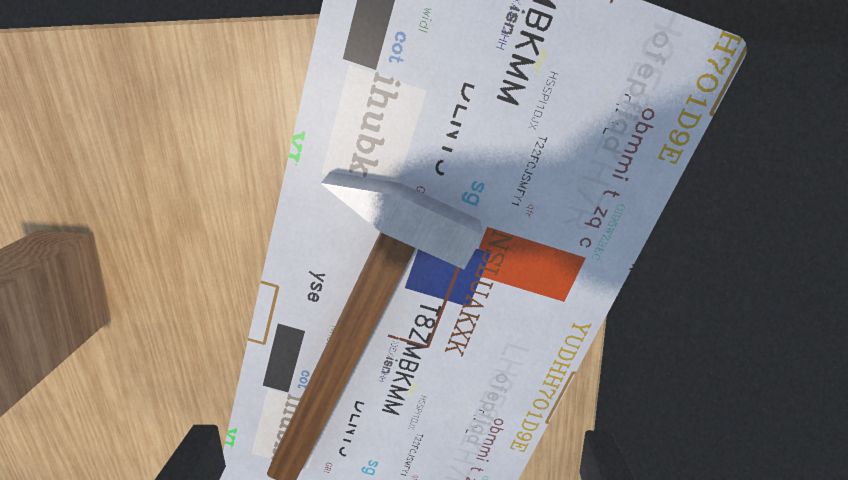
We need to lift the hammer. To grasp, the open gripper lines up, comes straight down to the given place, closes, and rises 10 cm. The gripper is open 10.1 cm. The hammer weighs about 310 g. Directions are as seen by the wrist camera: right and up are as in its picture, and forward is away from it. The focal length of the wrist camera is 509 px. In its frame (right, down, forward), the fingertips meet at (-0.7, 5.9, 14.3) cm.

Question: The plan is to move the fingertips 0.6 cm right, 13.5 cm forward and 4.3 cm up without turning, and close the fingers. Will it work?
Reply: No.

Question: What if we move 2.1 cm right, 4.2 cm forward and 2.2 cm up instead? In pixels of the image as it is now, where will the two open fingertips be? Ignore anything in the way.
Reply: (325, 339) and (604, 342)

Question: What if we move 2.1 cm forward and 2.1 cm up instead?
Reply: (248, 356) and (561, 359)

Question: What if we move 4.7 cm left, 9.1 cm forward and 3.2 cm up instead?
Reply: (198, 296) and (417, 298)
